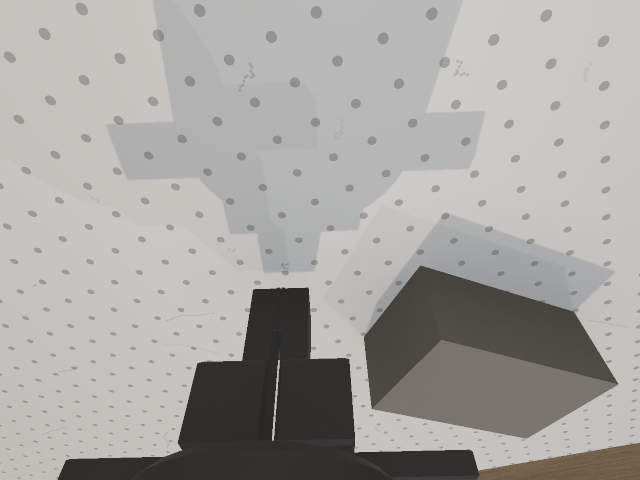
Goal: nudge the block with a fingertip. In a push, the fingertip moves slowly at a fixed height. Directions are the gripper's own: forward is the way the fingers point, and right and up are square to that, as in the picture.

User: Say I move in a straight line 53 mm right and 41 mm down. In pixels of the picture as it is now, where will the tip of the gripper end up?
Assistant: [427, 366]

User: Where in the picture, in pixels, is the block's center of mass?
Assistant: [477, 358]

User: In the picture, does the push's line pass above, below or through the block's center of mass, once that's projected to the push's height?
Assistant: Below it

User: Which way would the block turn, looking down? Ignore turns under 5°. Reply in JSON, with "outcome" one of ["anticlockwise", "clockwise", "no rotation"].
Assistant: {"outcome": "anticlockwise"}

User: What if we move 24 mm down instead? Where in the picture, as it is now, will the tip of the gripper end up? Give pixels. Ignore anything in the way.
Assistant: [289, 346]
